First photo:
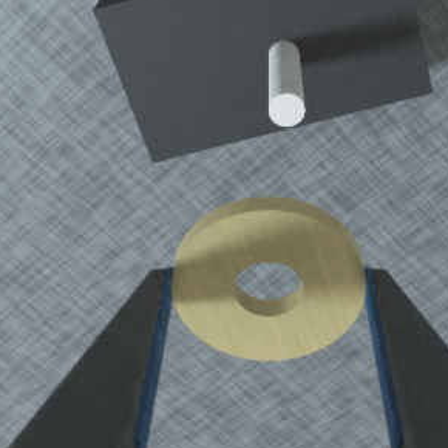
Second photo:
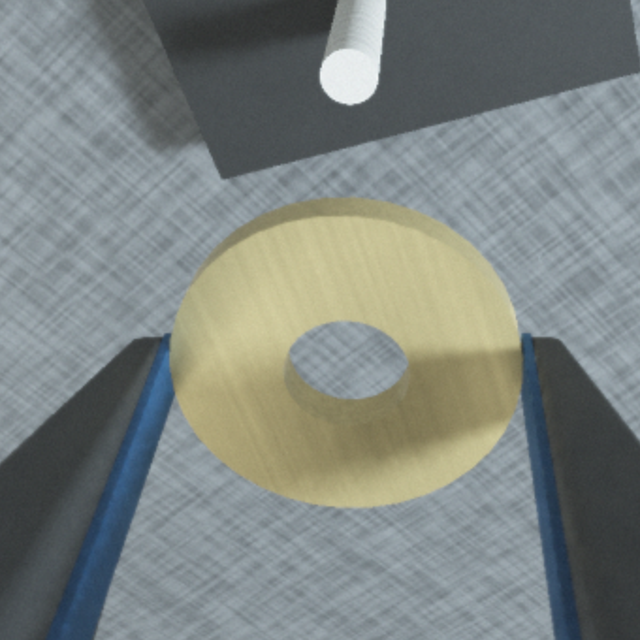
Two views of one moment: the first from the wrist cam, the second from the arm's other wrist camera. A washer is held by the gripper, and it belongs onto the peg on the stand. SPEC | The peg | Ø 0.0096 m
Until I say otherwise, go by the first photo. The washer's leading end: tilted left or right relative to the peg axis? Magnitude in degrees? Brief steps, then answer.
Leading end at (268, 274)
10 mm back along its center line: (268, 312)
If it were straight, that would be at (268, 309)
The difference has a component of 0.1 px left
At about 5.92 px/mm, that's 0.1 / 5.92 = 0.0 mm
Its back end leans asin(0.0 / 10) = 0° that way
=> 0°
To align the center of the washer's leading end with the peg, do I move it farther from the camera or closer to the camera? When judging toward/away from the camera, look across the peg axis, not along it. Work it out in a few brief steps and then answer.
The first photo: leading end at (268, 274), peg at (286, 110)
The second photo: leading end at (349, 349), peg at (349, 76)
Let g be the gap along the axis, d the offset away from the first photo's camera, and s the offset to the right in the first photo
s ≈ -4.7 mm
In the first photo it looks 29.3 mm out along the axis: 0.42 g + 0.91 d + 0.03 s = 29.3
In the second photo it looks 26.6 mm out along the axis: 0.36 g - 0.91 d + 0.22 s = 26.6
Solving: g = 73.2 mm, d = -1.4 mm
=> Farther
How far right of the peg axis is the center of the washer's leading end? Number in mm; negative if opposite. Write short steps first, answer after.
Leading end at (268, 274), peg at (286, 110)
Gap along the axis ≈ 73.4 mm
Pushed straight on, it lands at (268, 107)
Its miss has a component of 17.9 px left
Scale that way ≈ 3.76 px/mm
Offset = 17.9 / 3.76 = 4.8 mm
=> -4.8
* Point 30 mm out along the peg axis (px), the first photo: (289, 164)
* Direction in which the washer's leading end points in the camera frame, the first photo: [0.00, -0.48, 0.88]
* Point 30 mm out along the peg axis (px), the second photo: (335, 155)
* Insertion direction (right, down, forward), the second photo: [0.00, -0.53, 0.85]
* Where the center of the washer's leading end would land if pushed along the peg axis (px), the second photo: (378, 82)
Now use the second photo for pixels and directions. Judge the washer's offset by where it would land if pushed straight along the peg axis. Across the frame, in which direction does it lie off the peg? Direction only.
right
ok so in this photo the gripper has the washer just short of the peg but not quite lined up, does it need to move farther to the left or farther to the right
farther to the left
